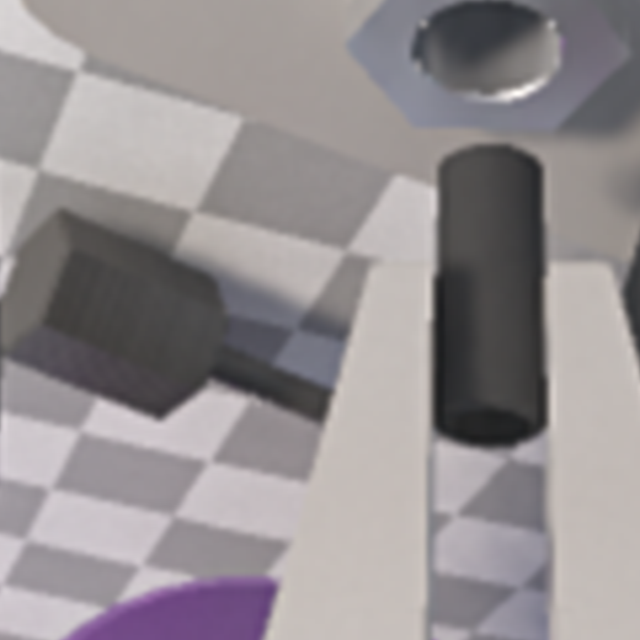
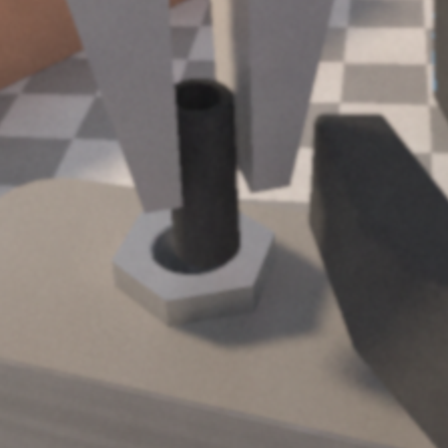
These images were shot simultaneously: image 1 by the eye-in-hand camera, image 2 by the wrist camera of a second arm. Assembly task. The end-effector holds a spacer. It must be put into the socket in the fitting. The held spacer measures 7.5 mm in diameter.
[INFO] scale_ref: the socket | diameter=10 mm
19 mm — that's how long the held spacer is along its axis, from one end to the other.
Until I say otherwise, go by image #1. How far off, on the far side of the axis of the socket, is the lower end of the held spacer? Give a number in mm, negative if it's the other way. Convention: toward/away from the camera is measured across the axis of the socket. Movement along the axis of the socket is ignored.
6.9

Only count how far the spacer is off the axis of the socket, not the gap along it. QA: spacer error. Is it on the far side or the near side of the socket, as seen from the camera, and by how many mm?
Far side, 6.9 mm

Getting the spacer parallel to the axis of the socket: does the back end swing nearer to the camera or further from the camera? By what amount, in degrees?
4.6 degrees nearer
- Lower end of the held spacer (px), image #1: (490, 173)
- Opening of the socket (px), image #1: (487, 50)
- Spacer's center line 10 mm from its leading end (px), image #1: (490, 299)
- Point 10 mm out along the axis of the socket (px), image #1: (486, 166)
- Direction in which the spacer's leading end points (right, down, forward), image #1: [0.00, -0.81, 0.59]
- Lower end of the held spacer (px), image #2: (207, 244)
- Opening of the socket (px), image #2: (193, 246)
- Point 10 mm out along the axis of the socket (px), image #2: (186, 173)
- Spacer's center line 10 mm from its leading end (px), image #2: (202, 170)
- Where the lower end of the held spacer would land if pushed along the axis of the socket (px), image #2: (210, 283)
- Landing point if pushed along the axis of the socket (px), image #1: (491, 115)
